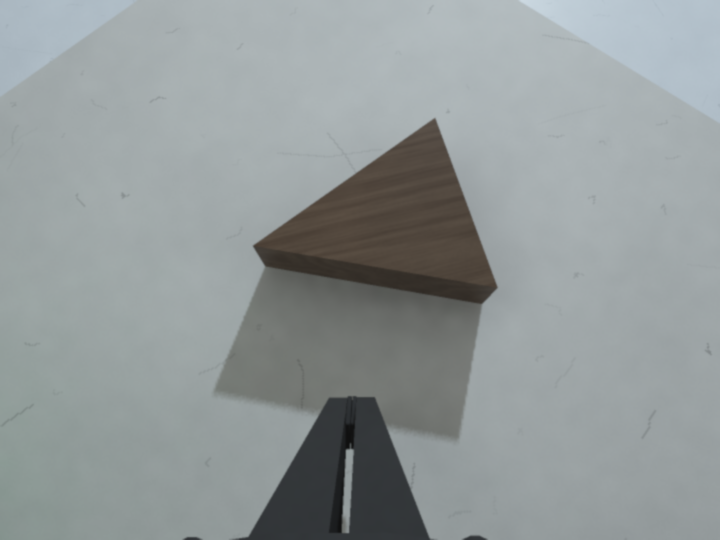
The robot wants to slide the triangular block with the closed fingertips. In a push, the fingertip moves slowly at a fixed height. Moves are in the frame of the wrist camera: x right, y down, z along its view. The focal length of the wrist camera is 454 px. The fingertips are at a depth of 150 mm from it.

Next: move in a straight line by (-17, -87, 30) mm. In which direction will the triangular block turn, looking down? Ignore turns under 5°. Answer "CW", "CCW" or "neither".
CW

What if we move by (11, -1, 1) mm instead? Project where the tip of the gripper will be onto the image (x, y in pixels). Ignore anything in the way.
(386, 402)
